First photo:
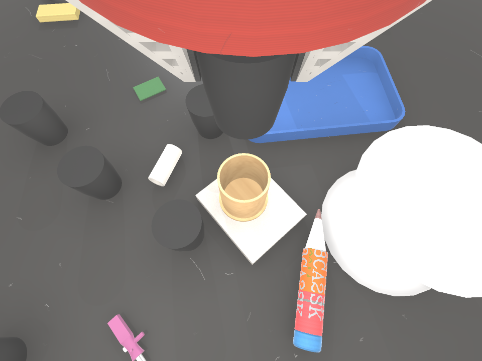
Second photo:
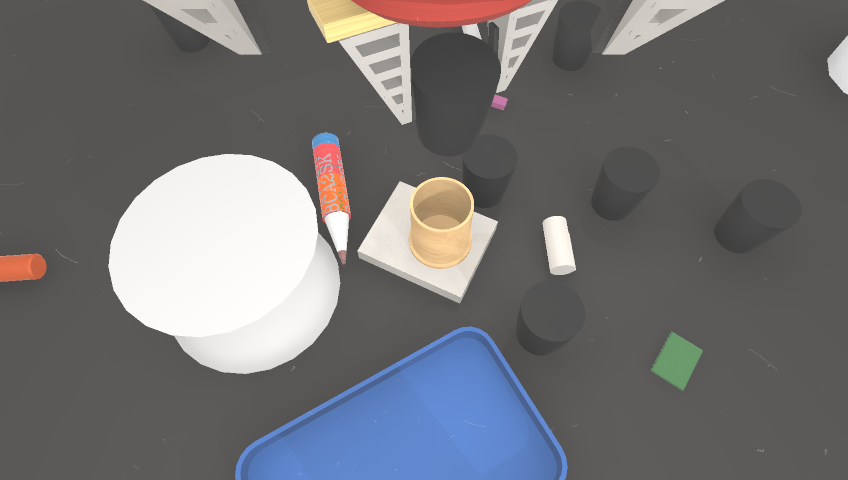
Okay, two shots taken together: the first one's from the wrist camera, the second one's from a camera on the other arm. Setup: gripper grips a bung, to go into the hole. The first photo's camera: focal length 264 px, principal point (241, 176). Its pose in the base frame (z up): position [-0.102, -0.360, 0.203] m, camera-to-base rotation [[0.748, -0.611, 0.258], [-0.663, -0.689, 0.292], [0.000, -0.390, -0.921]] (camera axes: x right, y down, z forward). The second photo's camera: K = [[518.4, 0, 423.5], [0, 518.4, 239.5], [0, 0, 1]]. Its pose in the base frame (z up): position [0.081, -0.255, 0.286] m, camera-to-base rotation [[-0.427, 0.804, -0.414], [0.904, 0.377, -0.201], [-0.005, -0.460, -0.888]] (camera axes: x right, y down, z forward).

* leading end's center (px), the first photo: (245, 114)
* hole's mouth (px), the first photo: (243, 176)
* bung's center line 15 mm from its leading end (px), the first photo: (245, 88)
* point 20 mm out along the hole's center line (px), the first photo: (244, 163)
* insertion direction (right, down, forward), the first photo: [0.00, 0.39, 0.92]
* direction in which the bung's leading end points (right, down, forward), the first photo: [0.00, 0.47, 0.88]
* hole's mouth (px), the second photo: (442, 203)
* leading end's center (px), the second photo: (447, 130)
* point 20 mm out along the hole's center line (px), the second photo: (443, 183)
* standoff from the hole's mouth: 64 mm
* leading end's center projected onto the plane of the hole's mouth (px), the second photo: (443, 206)
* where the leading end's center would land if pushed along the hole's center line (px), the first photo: (243, 173)
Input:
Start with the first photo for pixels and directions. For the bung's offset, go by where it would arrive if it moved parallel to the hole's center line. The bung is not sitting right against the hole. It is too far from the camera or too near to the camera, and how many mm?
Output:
Too far from the camera, by 2 mm.
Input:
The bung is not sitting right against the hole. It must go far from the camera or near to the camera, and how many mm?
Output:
Near to the camera, by 2 mm.
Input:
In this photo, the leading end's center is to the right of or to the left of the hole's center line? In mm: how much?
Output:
0 mm
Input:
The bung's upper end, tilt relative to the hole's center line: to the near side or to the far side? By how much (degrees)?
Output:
5° to the far side
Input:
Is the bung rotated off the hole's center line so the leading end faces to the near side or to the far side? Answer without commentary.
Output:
near side
